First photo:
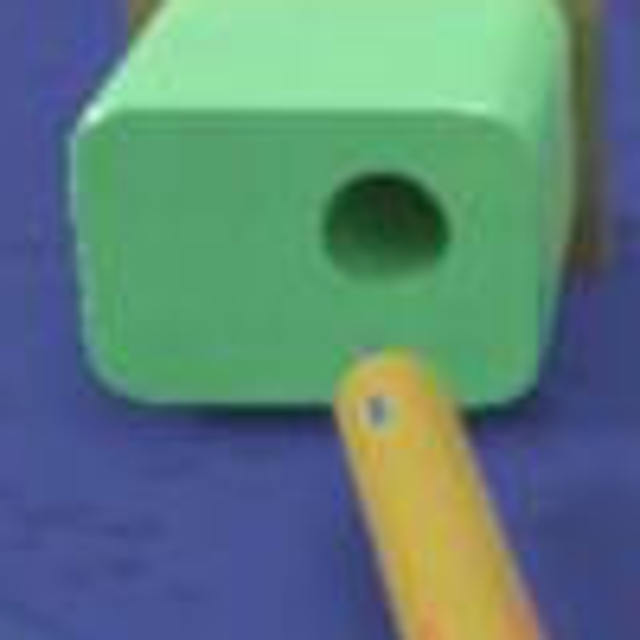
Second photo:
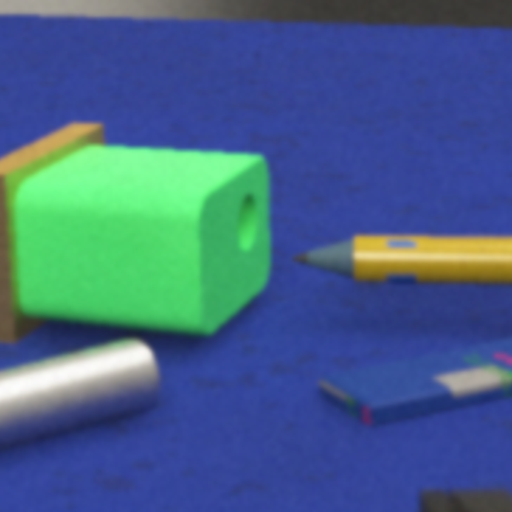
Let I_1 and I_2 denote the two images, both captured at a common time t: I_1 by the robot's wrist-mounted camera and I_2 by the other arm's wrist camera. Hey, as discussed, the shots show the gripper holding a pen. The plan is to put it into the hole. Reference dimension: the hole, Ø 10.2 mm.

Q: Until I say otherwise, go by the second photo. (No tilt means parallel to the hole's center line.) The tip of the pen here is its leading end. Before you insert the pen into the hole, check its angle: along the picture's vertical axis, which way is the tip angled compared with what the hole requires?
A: Down
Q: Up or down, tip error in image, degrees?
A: Down 4°
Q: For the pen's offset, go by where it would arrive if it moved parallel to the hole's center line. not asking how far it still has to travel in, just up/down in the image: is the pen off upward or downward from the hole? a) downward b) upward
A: a
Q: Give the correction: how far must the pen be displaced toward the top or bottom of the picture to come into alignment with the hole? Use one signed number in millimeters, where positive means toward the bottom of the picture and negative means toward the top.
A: -6.0 mm
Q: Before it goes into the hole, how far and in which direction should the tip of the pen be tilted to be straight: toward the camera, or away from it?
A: 15° away from the camera
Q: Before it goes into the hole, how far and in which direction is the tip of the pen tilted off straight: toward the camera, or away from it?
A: 15° toward the camera
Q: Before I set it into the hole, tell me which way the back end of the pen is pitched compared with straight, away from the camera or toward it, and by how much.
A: Away from the camera by 15°
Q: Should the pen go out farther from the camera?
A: No
